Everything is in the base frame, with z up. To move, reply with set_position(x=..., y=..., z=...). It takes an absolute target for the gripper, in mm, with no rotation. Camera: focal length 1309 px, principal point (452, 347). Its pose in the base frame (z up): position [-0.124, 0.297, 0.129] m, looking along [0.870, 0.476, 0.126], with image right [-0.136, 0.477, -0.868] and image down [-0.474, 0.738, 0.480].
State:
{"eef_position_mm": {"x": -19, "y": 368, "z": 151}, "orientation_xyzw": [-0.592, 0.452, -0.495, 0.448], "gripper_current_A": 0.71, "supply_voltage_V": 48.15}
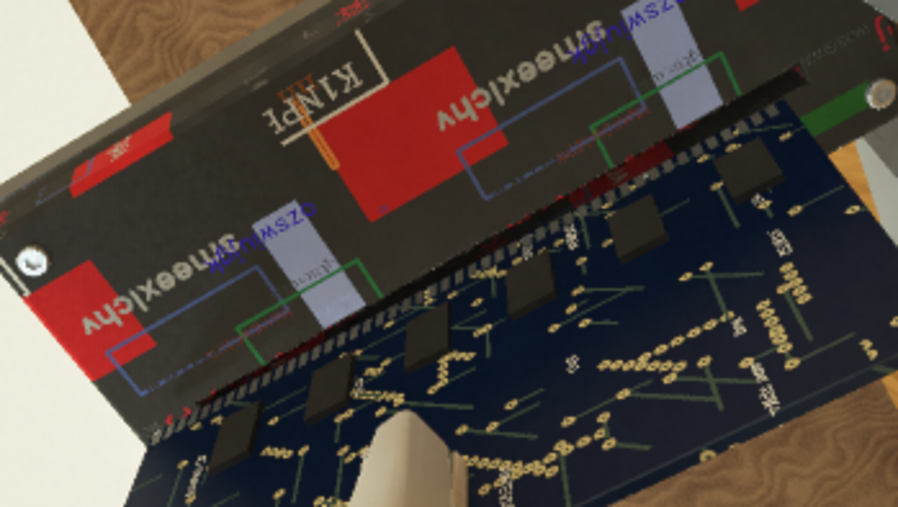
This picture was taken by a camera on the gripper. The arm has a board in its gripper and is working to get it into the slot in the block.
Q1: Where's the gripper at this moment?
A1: {"x": -19, "y": 368, "z": 151}
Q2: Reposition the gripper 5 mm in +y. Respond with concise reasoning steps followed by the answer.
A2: Now at {"x": -19, "y": 368, "z": 151}
Move by {"x": 0, "y": 5, "z": 0}
x: -19 + 0 = -19
y: 368 + 5 = 373
z: 151 + 0 = 151
=> set_position(x=-19, y=373, z=151)
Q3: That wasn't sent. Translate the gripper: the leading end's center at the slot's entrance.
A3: set_position(x=-7, y=373, z=145)
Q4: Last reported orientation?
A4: [-0.592, 0.452, -0.495, 0.448]
